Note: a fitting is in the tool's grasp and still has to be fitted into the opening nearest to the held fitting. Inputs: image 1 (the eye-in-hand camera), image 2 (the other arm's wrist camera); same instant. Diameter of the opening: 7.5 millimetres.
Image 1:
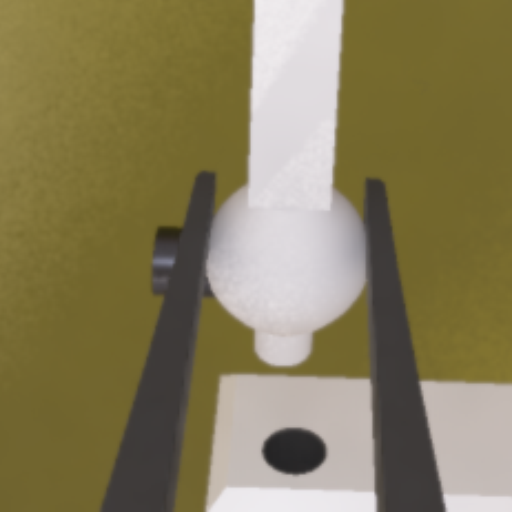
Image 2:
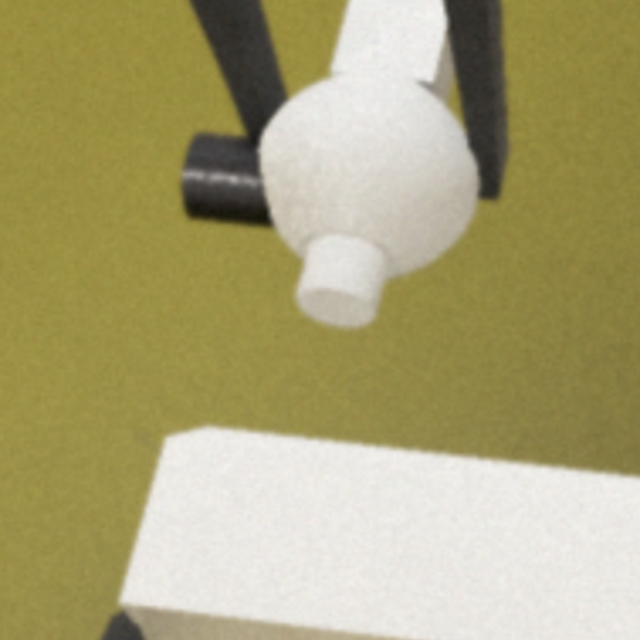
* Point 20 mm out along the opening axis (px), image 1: (301, 317)
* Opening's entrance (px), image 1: (294, 450)
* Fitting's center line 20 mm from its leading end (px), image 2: (383, 117)
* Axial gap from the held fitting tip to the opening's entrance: 15 mm
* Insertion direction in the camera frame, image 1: [-0.05, 0.93, 0.35]
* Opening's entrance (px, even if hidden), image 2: (319, 474)
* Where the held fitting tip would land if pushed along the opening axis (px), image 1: (278, 450)
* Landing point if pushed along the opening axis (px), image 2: (295, 471)
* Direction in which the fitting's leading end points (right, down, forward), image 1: [-0.05, 0.93, 0.35]
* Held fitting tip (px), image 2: (335, 307)
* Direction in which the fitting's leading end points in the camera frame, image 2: [-0.14, 0.85, -0.51]
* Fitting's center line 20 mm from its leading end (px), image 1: (289, 205)
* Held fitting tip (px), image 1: (282, 347)
